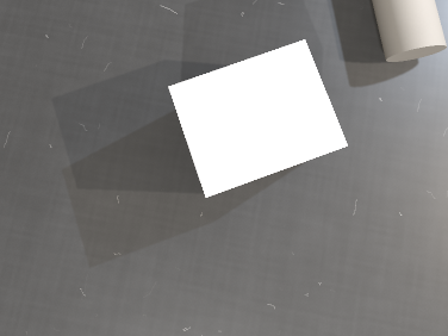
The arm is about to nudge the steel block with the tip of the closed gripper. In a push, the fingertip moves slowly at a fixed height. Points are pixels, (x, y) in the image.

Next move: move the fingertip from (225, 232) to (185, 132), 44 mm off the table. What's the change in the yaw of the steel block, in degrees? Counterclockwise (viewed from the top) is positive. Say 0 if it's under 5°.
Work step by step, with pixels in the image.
In the image, it goes mostly up.
The center of mass is at (252, 124). Projected to the push's height, it's at (254, 120).
The push's line passes left of the center of mass.
Pushing up, left of the center of mass, turns it clockwise.
Answer: -38
